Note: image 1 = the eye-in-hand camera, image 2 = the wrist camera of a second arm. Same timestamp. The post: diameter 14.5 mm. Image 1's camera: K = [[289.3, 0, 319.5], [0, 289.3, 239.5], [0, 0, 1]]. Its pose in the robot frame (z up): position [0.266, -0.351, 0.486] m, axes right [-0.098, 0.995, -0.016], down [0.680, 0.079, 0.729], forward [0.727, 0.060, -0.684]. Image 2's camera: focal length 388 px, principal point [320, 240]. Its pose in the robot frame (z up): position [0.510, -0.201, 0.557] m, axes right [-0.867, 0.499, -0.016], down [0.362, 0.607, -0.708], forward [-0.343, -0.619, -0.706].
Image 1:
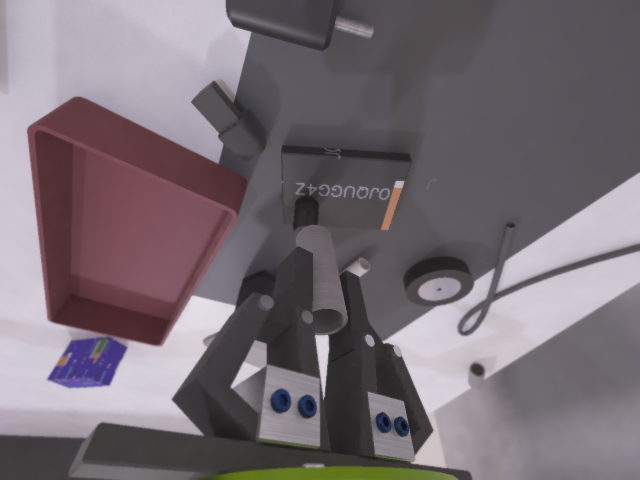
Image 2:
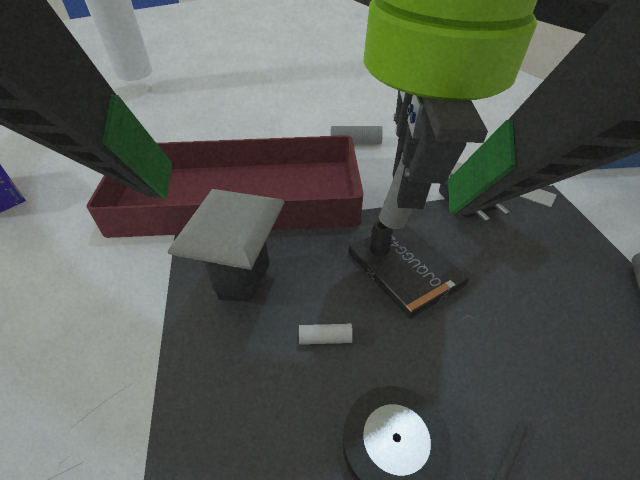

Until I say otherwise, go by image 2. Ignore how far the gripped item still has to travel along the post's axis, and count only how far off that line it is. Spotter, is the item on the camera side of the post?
Yes
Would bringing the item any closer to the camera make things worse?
Yes
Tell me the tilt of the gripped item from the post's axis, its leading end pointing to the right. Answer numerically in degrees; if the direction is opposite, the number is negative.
-11
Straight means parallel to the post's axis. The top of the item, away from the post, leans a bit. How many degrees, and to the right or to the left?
11° to the right
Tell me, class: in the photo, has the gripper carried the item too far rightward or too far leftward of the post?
It has carried it too far rightward.
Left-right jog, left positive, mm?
5.6 mm
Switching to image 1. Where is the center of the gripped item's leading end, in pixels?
[313, 239]
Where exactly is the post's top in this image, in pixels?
[304, 233]
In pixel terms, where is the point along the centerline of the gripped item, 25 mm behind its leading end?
[317, 272]
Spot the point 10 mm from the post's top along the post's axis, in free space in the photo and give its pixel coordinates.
[303, 246]
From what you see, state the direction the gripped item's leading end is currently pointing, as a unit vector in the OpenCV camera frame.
[-0.10, -0.61, 0.79]
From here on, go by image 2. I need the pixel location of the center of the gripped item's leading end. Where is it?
[392, 220]
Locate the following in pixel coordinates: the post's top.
[382, 225]
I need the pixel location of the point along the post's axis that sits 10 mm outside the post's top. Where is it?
[384, 214]
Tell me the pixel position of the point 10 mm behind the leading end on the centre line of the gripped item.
[396, 208]
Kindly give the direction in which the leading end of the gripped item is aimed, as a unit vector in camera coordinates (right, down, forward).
[-0.17, 0.70, 0.70]
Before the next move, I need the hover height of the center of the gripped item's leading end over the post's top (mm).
7.0 mm
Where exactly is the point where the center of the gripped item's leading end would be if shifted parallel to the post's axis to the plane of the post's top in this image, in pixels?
[391, 227]
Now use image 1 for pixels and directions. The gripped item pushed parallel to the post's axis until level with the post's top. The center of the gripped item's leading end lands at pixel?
[314, 229]
